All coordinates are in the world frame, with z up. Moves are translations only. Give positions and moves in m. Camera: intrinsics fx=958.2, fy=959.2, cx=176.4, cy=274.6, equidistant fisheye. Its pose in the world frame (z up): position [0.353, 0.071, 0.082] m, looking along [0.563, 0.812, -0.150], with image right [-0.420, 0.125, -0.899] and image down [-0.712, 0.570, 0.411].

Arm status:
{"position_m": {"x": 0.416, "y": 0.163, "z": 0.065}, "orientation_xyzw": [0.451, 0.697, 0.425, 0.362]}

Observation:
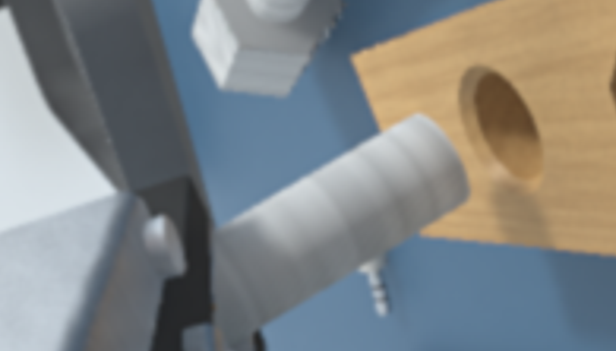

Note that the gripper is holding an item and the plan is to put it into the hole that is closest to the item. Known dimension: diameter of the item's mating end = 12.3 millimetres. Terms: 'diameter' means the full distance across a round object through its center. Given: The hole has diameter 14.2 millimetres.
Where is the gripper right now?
{"x": 0.416, "y": 0.163, "z": 0.065}
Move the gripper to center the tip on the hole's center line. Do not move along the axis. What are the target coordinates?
{"x": 0.415, "y": 0.162, "z": 0.065}
